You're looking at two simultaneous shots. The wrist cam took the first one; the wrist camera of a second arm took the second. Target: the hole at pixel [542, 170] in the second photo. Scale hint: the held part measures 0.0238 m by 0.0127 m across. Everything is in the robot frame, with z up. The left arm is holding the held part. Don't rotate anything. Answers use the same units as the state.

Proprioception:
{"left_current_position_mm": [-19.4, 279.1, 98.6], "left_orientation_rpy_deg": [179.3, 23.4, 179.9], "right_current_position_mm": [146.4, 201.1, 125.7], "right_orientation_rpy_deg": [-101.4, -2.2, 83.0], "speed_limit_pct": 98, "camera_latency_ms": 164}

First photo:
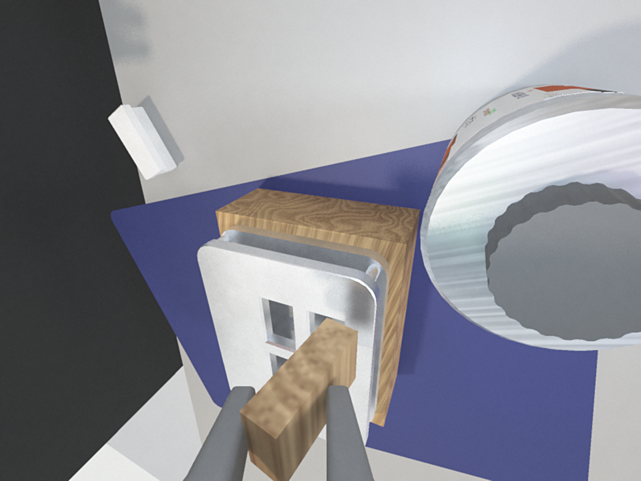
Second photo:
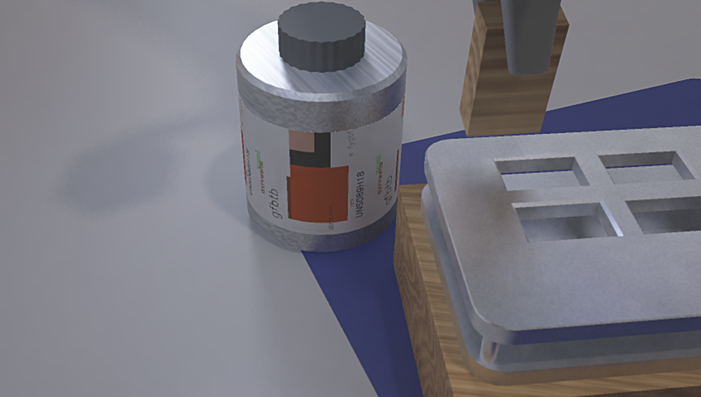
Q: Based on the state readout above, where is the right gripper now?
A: [146.4, 201.1, 125.7]
